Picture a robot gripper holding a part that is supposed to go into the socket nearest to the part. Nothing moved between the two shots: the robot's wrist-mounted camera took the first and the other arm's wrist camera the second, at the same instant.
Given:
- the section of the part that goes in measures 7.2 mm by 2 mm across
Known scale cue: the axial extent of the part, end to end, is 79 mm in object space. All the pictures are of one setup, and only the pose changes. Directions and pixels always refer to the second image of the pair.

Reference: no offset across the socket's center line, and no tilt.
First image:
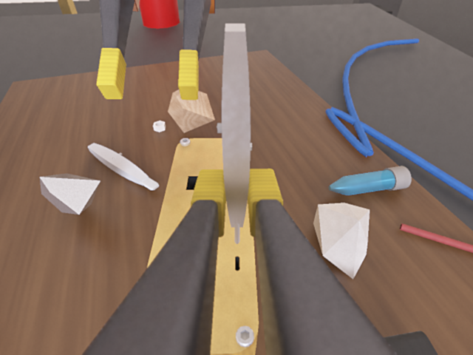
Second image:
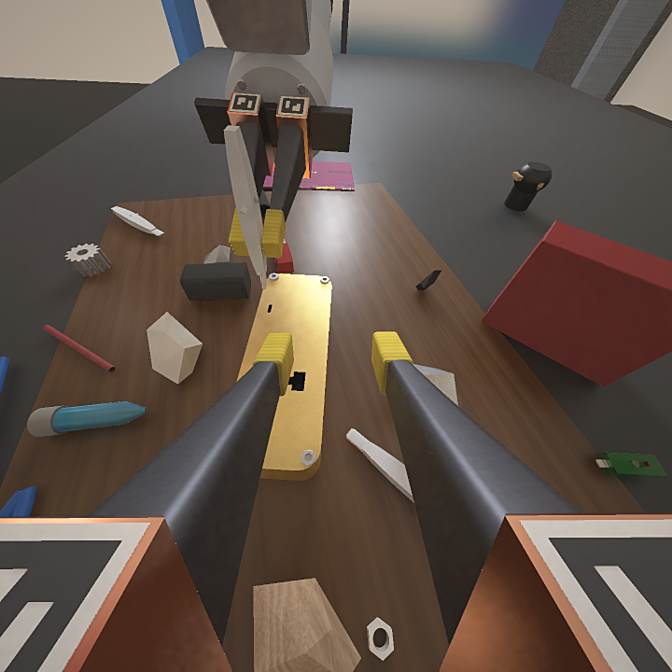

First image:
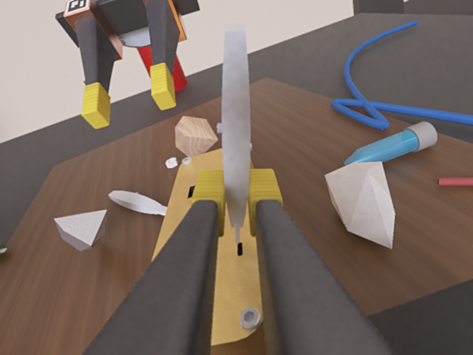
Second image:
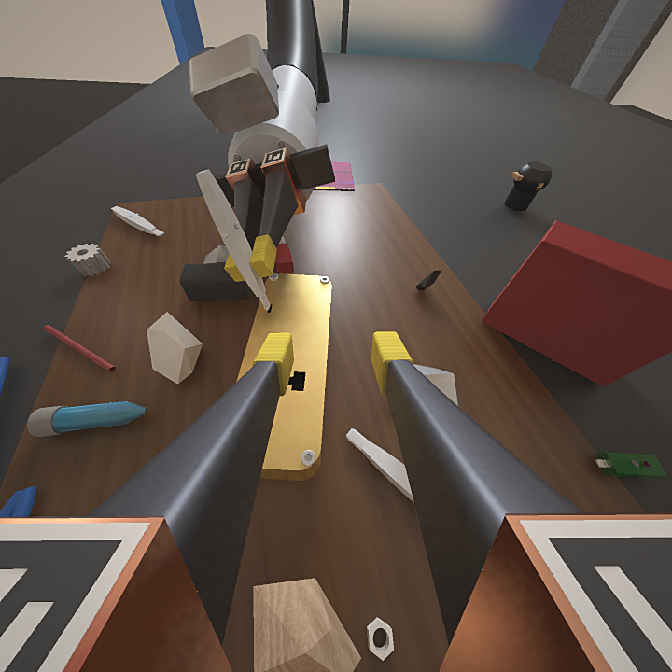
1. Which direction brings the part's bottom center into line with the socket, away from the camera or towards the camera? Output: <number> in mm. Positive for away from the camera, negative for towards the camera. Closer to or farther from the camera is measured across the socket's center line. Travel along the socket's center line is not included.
2.7
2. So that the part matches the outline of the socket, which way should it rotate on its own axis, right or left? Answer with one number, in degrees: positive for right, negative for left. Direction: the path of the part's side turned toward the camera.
2.6
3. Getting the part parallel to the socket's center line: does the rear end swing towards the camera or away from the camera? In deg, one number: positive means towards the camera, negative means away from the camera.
16.0
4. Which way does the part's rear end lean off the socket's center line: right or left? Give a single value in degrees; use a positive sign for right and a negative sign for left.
-11.9
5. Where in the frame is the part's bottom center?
(268, 307)
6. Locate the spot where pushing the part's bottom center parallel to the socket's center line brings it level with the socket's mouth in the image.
(269, 311)
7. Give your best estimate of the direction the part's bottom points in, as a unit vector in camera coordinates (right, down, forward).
[0.23, 0.72, 0.65]

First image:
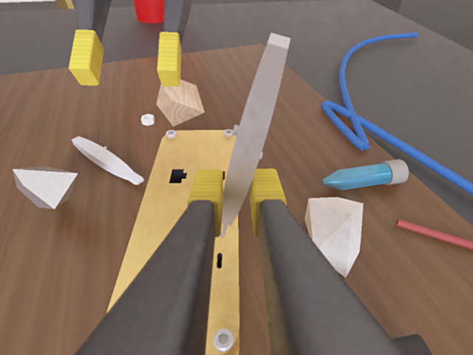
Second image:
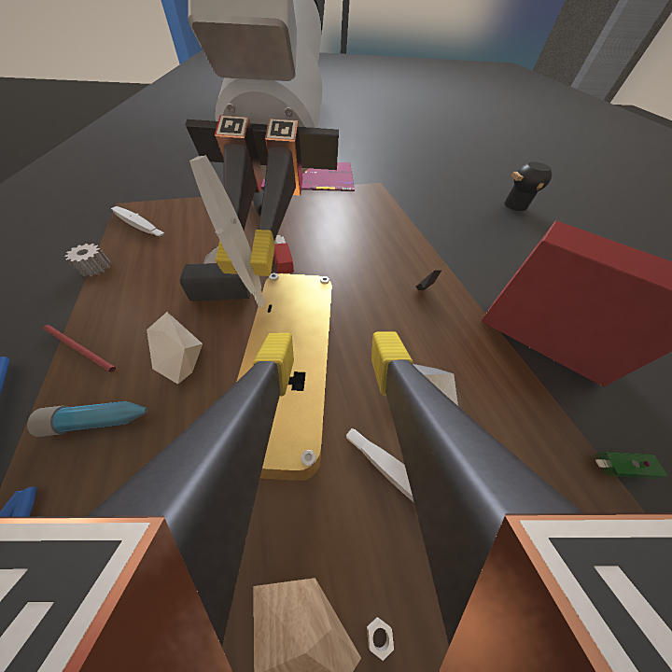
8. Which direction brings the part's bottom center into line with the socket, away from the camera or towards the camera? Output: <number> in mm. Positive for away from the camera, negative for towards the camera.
5.7
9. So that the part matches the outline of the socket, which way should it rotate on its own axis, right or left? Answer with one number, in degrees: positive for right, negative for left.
12.3
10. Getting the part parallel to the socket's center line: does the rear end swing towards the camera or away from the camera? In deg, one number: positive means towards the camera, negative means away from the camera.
8.7
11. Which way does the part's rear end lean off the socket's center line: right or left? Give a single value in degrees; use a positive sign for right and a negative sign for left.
-8.5
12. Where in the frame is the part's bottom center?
(262, 304)
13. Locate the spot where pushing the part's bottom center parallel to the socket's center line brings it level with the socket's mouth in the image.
(265, 315)
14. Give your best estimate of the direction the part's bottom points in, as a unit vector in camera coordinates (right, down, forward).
[0.15, 0.66, 0.74]
